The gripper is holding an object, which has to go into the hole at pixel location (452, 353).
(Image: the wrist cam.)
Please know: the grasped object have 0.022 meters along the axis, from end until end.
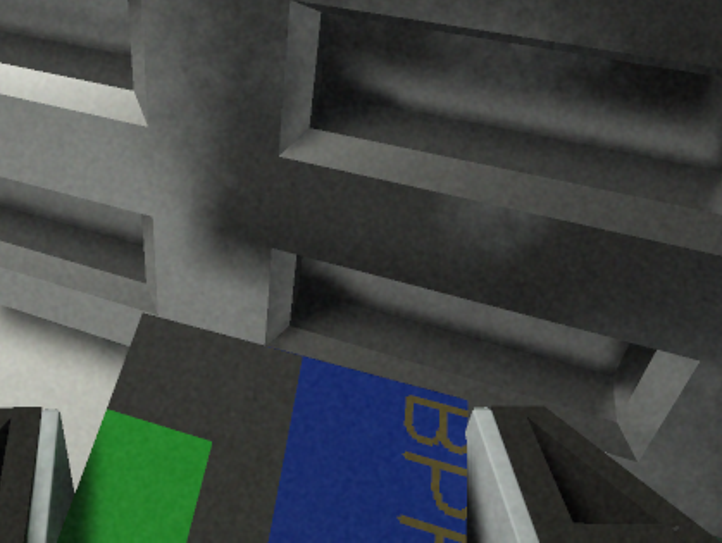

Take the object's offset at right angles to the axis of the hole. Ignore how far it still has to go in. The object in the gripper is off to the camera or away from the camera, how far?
Away from the camera, 1 mm.

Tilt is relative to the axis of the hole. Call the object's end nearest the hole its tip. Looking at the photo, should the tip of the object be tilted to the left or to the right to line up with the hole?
To the right.

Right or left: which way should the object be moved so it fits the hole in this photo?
right

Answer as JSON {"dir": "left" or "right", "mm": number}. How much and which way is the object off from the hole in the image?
{"dir": "left", "mm": 13}
